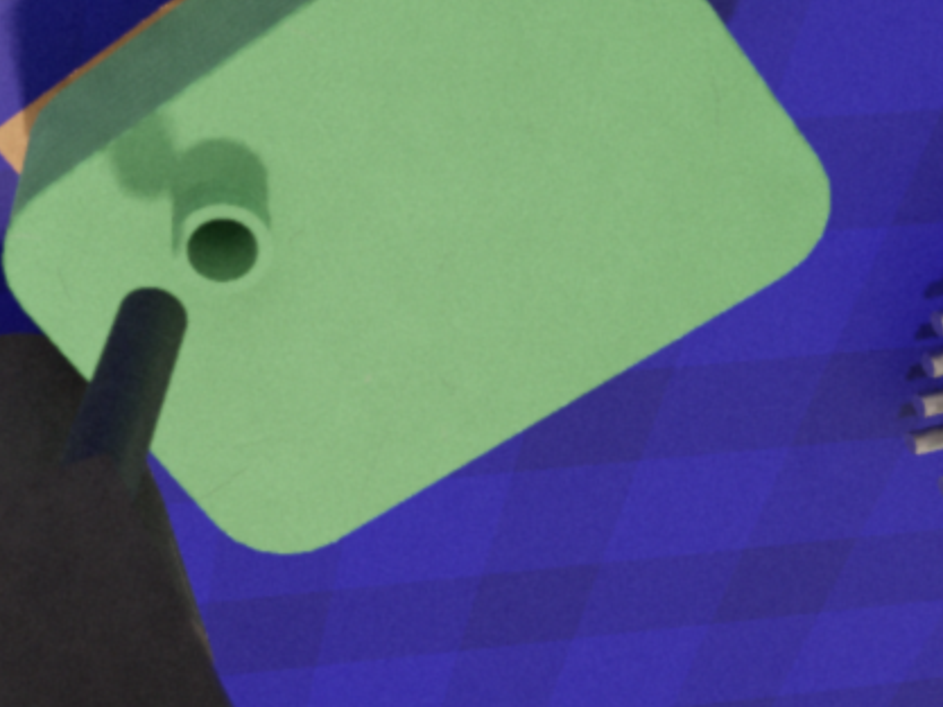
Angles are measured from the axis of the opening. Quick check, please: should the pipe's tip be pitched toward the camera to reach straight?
No
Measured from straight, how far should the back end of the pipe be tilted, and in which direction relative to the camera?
3°, toward the camera
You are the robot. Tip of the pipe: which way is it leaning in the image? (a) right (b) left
a
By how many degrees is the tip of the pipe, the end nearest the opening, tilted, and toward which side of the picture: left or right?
10° to the right
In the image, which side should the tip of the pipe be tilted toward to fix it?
Left
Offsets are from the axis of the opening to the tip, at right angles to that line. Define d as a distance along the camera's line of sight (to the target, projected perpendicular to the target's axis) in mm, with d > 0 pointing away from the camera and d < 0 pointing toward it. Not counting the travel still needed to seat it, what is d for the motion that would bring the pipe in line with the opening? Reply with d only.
-3.1
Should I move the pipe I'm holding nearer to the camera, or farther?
I should move it nearer.
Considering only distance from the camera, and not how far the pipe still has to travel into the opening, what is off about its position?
It is too far from the camera
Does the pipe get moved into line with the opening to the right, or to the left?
right
